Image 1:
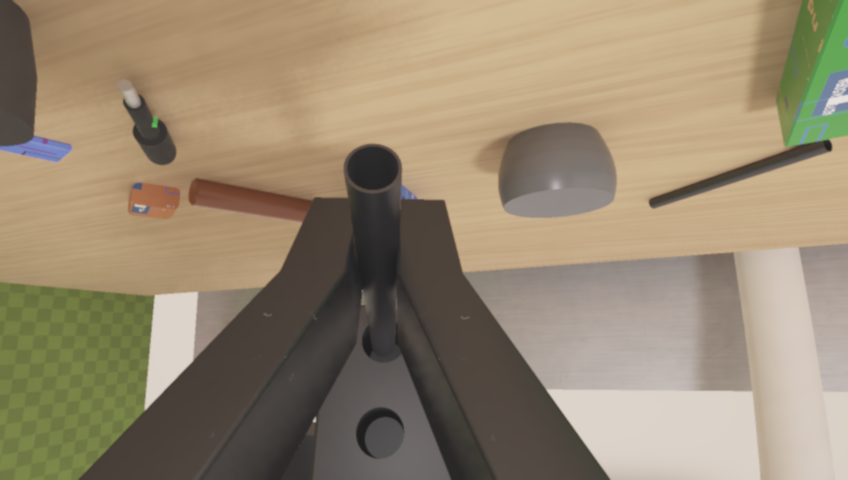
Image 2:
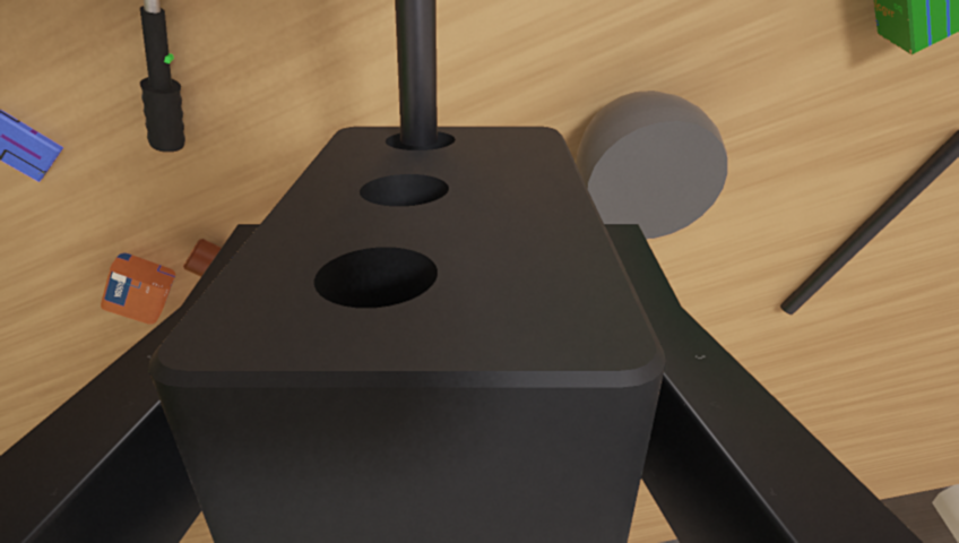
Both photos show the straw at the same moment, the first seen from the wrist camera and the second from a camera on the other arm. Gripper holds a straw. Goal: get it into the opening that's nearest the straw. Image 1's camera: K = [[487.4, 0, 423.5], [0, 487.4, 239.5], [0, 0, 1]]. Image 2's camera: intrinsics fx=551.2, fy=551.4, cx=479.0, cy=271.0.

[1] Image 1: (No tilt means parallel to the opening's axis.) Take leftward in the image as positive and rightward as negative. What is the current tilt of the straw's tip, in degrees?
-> 2°
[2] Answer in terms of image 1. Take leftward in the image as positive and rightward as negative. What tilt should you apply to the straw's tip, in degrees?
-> -2°
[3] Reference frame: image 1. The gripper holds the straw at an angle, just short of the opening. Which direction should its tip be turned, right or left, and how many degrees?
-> Right, 2 degrees
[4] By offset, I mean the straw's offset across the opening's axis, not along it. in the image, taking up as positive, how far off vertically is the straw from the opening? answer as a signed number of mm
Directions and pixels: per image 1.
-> -1.4 mm
